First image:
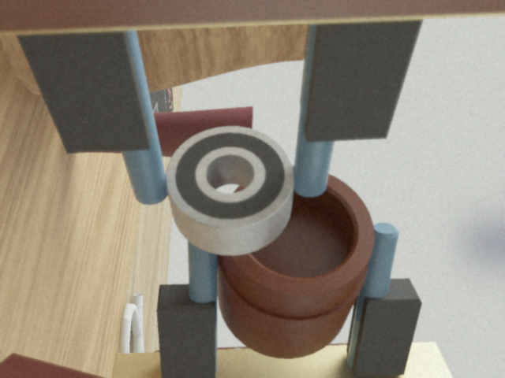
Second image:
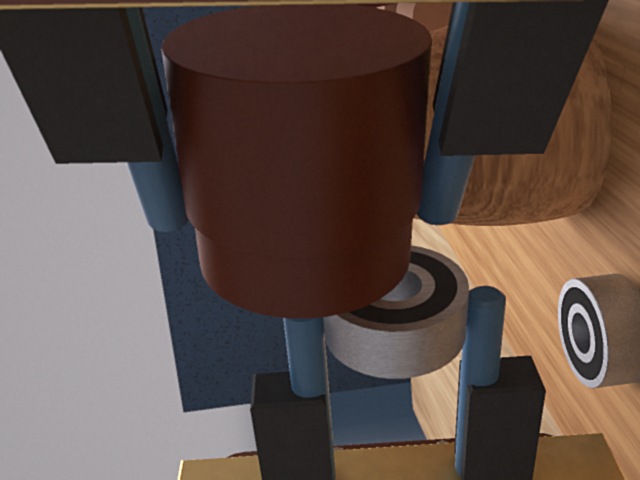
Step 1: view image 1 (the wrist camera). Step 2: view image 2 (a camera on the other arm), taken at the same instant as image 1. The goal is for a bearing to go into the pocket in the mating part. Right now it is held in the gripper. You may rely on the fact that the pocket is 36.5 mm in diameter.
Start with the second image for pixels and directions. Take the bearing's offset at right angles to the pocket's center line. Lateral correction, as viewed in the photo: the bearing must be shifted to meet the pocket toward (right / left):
Left
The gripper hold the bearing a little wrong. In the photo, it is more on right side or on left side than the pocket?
Right side
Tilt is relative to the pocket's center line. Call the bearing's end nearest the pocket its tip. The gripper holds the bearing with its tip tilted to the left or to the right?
The tip is tilted to the left.
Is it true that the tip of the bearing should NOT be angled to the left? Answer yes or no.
yes
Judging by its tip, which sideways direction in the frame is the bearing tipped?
Left
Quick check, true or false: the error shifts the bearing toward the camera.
False
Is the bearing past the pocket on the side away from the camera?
Yes
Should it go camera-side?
Yes.
